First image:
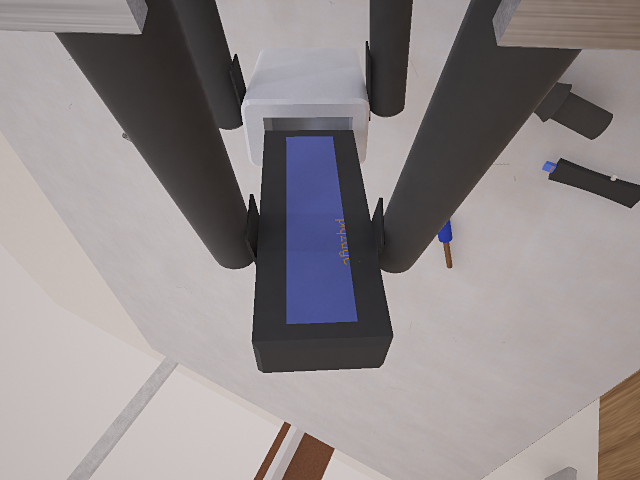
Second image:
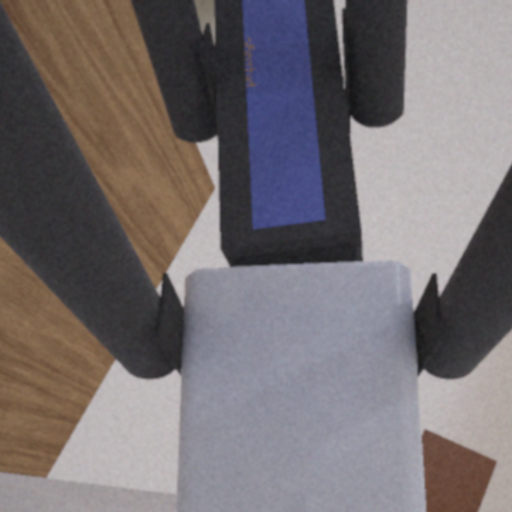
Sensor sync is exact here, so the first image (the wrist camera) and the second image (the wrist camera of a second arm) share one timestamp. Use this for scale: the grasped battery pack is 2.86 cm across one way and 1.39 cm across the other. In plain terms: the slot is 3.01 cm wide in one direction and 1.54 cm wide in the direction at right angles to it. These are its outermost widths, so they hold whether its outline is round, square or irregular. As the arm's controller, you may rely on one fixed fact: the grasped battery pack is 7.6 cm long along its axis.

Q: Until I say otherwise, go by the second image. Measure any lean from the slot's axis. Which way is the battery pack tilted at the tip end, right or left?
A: Right
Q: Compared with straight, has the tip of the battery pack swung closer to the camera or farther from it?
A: closer
